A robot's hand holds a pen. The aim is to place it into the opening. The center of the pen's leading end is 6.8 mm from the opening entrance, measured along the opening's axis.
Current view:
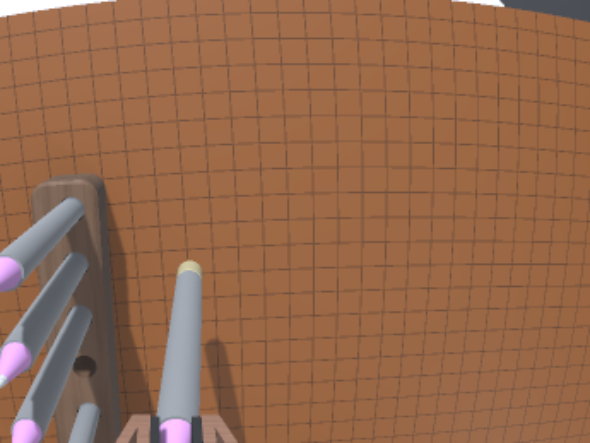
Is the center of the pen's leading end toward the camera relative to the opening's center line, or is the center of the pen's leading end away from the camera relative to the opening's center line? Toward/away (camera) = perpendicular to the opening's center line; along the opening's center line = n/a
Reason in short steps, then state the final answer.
Leading end at (190, 271), opening at (84, 366)
Gap along the axis ≈ 6.8 mm
Pushed straight in, it lands at (189, 267)
Its miss has a component of 119.8 px toward the camera
Scale that way ≈ 2.33 px/mm
Offset = 119.8 / 2.33 = 51.4 mm
Answer: Toward
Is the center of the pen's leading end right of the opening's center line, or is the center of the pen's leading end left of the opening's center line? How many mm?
Right, 33.1 mm
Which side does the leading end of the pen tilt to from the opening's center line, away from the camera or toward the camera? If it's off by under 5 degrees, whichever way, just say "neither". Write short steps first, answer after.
Leading end at (190, 271)
50 mm back along its center line: (186, 319)
If it were straight, that would be at (192, 314)
The difference has a component of 6.2 px away from the camera
At about 3.13 px/mm, that's 6.2 / 3.13 = 2.0 mm
Its tail end leans asin(2.0 / 50) = 2° that way, so its leading end points toward the camera
Answer: neither
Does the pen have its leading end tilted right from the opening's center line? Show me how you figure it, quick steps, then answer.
Leading end at (190, 271)
50 mm back along its center line: (186, 319)
If it were straight, that would be at (192, 314)
The difference has a component of 4.6 px left
At about 3.29 px/mm, that's 4.6 / 3.29 = 1.4 mm
Its tail end leans asin(1.4 / 50) = 2° that way, so its leading end points right
Answer: Yes
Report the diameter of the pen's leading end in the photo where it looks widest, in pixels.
19 px
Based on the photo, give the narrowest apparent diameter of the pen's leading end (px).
18 px
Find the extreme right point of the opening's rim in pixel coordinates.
(96, 369)
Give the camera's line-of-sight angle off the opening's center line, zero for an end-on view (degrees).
25 degrees
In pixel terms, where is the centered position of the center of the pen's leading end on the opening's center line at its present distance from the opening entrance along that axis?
(82, 373)
